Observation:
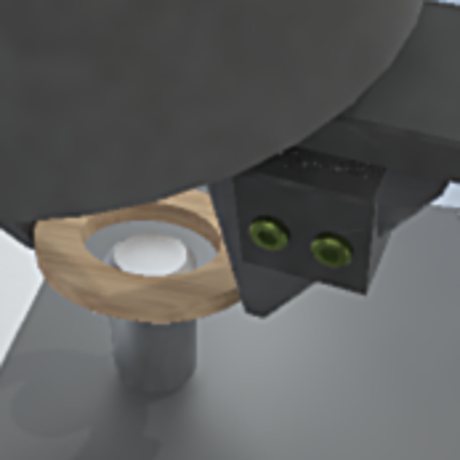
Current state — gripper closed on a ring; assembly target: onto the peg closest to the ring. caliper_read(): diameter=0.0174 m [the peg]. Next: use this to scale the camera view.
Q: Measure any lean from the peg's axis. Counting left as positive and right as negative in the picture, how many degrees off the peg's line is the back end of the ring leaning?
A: -5°
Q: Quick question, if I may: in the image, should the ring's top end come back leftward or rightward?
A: It should come back 5° leftward.
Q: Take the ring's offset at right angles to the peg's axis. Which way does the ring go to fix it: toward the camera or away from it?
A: Away from the camera, 4 mm.
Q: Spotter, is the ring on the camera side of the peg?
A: Yes
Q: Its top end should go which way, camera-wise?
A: Toward the camera.
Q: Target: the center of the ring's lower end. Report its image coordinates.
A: [151, 255]
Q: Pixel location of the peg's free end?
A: [150, 254]
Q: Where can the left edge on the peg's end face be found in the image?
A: [114, 255]
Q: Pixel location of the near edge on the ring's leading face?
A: [155, 323]
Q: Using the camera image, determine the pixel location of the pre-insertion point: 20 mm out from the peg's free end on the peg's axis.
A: [145, 159]
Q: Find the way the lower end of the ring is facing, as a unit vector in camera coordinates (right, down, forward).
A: [-0.13, 0.77, 0.63]
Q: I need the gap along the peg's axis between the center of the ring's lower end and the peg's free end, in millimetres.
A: 3 mm
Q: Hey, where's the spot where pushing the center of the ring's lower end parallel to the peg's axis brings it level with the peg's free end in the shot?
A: [151, 266]
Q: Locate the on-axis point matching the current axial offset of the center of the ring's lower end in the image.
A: [150, 243]
